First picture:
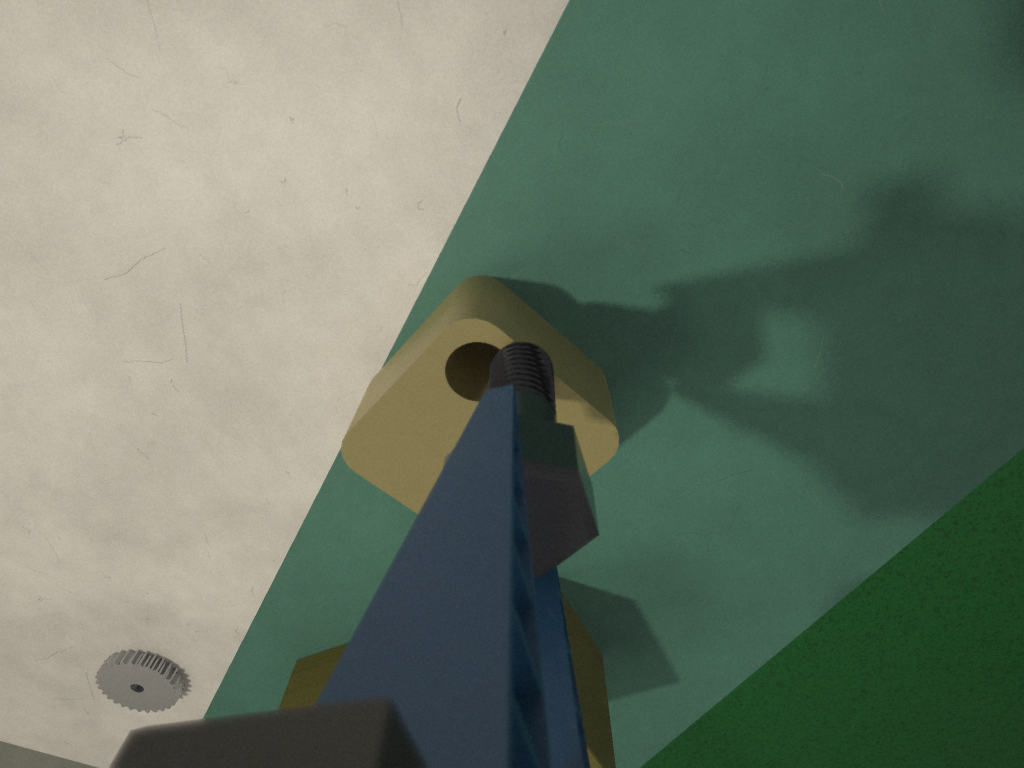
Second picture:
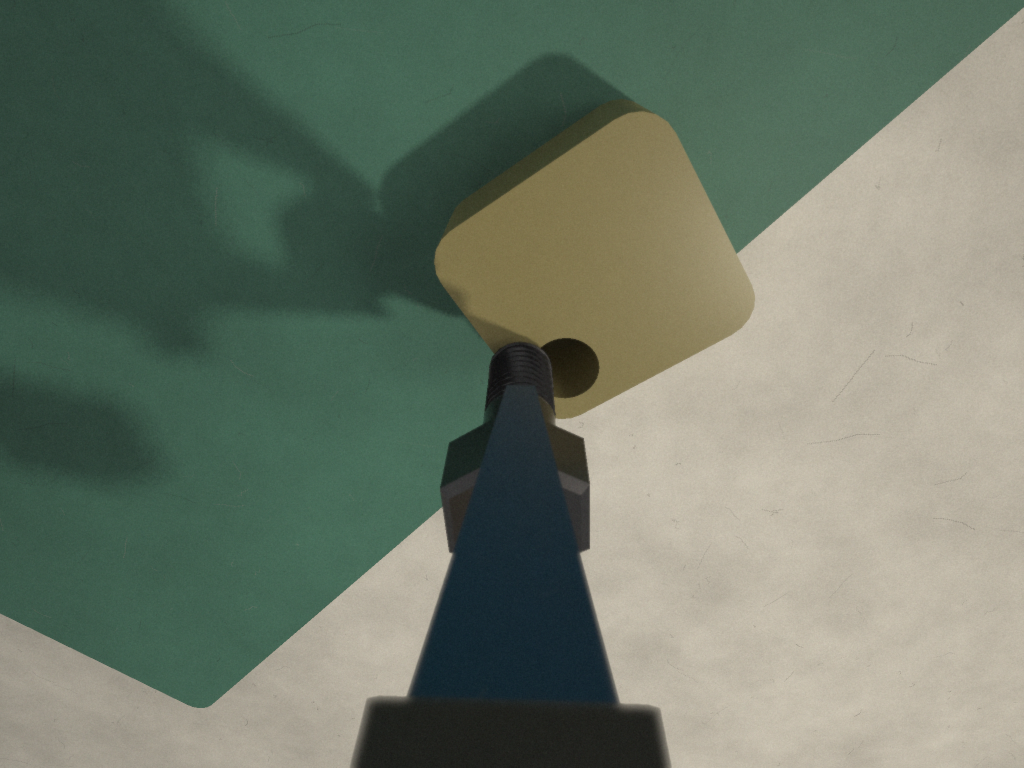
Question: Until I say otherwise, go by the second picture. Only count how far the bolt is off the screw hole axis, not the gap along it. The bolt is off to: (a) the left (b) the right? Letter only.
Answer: a
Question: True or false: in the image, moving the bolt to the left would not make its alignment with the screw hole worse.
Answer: False
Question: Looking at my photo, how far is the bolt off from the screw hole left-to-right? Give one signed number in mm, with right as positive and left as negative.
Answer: -13.9 mm
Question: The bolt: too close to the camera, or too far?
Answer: Too close
